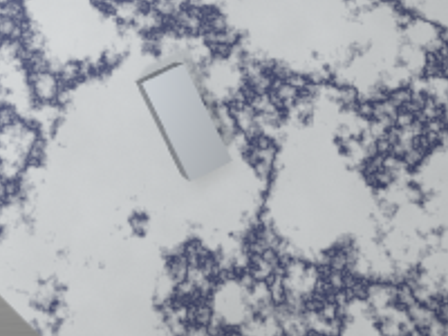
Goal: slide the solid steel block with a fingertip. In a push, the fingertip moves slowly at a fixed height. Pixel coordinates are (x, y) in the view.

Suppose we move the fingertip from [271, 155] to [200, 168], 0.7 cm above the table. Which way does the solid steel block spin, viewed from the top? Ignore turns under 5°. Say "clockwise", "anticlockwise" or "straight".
clockwise
